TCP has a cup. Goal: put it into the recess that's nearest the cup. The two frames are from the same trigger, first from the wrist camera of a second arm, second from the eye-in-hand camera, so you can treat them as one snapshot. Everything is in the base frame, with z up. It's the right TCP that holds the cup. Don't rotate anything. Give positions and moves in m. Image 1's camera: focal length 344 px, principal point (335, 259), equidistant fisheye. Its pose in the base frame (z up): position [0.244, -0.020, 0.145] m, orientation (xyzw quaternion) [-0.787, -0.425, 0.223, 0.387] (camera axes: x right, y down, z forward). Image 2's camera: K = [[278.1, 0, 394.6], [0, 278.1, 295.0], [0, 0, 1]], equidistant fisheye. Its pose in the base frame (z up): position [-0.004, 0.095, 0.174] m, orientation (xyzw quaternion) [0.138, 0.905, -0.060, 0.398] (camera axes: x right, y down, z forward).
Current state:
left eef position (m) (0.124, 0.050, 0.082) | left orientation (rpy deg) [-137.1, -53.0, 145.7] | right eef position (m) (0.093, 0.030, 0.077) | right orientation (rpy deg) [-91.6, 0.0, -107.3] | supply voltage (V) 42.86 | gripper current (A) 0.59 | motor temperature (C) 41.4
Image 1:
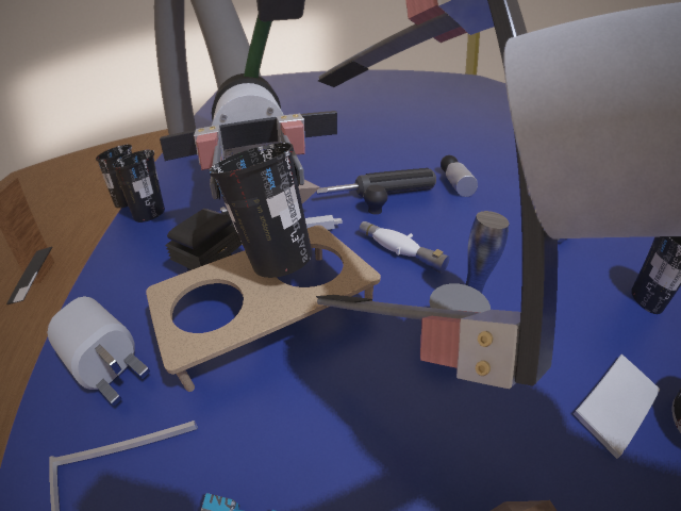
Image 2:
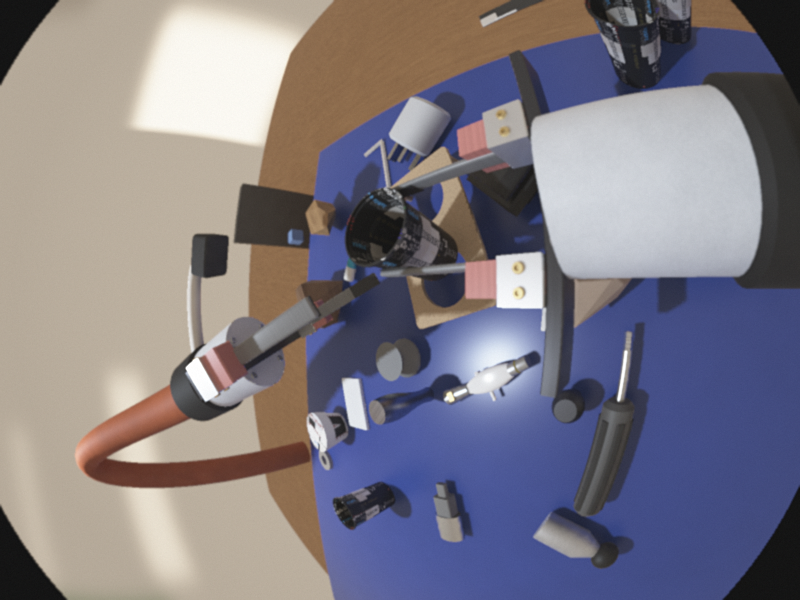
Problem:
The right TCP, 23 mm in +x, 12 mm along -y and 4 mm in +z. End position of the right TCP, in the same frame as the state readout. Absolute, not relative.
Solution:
(0.116, 0.018, 0.081)

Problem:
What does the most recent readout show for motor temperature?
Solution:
41.4 C

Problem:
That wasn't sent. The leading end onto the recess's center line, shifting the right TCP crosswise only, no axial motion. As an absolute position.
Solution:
(0.096, 0.044, 0.077)
